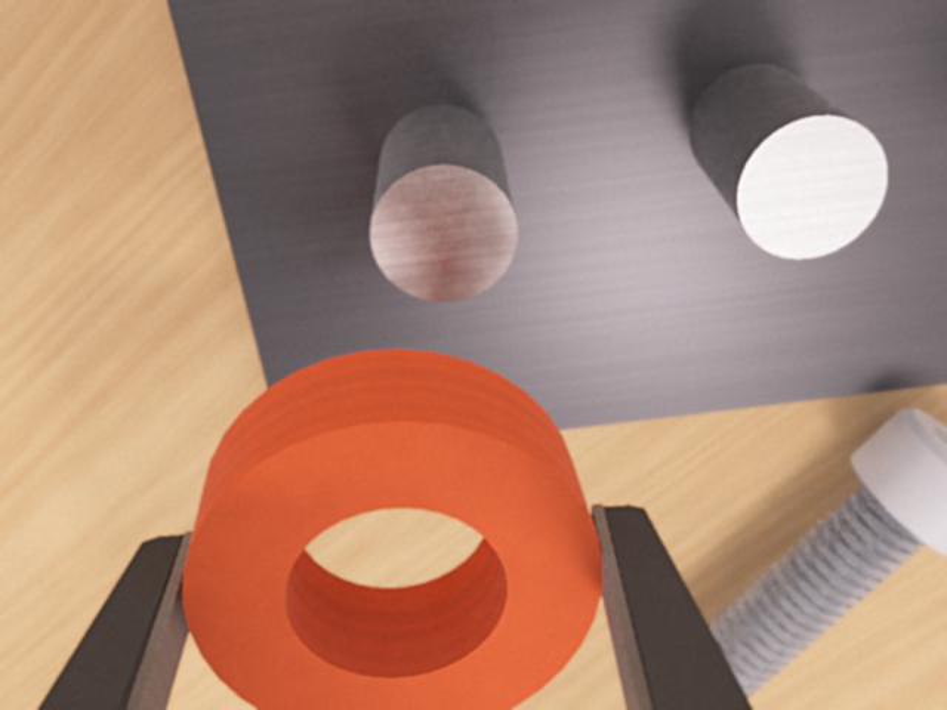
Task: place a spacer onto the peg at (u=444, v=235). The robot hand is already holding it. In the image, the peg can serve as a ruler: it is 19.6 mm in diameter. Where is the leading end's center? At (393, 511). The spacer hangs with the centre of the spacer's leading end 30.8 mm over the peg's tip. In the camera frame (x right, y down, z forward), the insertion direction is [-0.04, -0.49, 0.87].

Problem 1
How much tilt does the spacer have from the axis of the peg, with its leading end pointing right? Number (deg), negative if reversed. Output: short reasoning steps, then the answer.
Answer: Leading end at (393, 511)
10 mm back along its center line: (396, 568)
If it were straight, that would be at (390, 569)
The difference has a component of 5.8 px right
At about 9.31 px/mm, that's 5.8 / 9.31 = 0.6 mm
Its tail end leans asin(0.6 / 10) = 3° that way, so its leading end points left
Final answer: -3
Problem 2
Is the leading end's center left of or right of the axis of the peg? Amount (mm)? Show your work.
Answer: Leading end at (393, 511), peg at (444, 235)
Gap along the axis ≈ 30.8 mm
Pushed straight on, it lands at (400, 377)
Its miss has a component of 41.1 px left
Scale that way ≈ 7.24 px/mm
Offset = 41.1 / 7.24 = 5.7 mm
Final answer: left, 5.7 mm
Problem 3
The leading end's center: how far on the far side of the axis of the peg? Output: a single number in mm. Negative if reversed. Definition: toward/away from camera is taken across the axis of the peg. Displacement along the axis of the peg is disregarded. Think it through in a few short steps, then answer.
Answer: Leading end at (393, 511), peg at (444, 235)
Gap along the axis ≈ 30.8 mm
Pushed straight on, it lands at (400, 377)
Its miss has a component of 142.2 px away from the camera
Scale that way ≈ 6.47 px/mm
Offset = 142.2 / 6.47 = 22.0 mm
Final answer: 22.0
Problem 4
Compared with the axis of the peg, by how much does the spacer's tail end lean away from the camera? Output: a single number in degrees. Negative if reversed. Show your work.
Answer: Leading end at (393, 511)
10 mm back along its center line: (396, 568)
If it were straight, that would be at (390, 569)
The difference has a component of 0.6 px toward the camera
At about 7.13 px/mm, that's 0.6 / 7.13 = 0.1 mm
Its tail end leans asin(0.1 / 10) = 1° that way, so its leading end points away from the camera
Final answer: -1
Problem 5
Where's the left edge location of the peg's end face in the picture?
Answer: (370, 234)
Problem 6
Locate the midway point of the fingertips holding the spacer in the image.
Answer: (396, 537)
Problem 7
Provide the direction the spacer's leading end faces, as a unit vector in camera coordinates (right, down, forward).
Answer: [-0.10, -0.48, 0.87]
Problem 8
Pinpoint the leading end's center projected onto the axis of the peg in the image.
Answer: (447, 347)
